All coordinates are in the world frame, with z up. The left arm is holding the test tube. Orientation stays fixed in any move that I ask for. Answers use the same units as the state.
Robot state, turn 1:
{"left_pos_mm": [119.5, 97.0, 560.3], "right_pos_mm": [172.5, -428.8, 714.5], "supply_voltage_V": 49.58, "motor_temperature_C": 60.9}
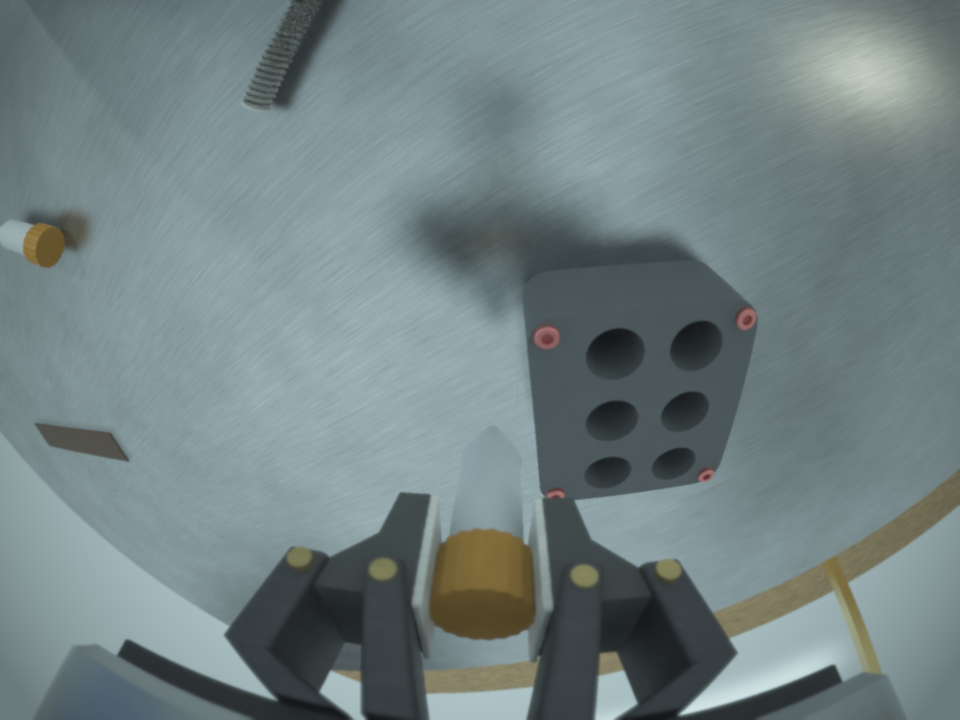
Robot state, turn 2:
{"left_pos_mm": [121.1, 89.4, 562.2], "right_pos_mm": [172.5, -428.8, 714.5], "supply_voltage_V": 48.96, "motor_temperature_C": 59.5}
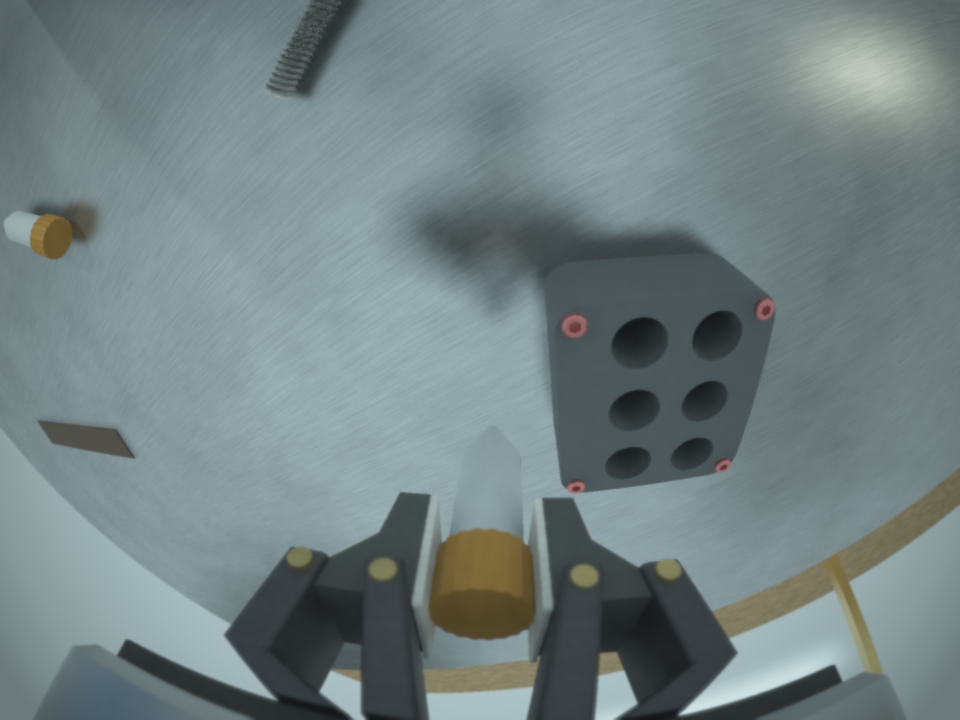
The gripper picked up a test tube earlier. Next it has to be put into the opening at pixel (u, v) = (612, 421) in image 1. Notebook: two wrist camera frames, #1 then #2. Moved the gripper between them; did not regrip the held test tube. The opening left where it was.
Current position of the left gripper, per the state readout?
[121.1, 89.4, 562.2]
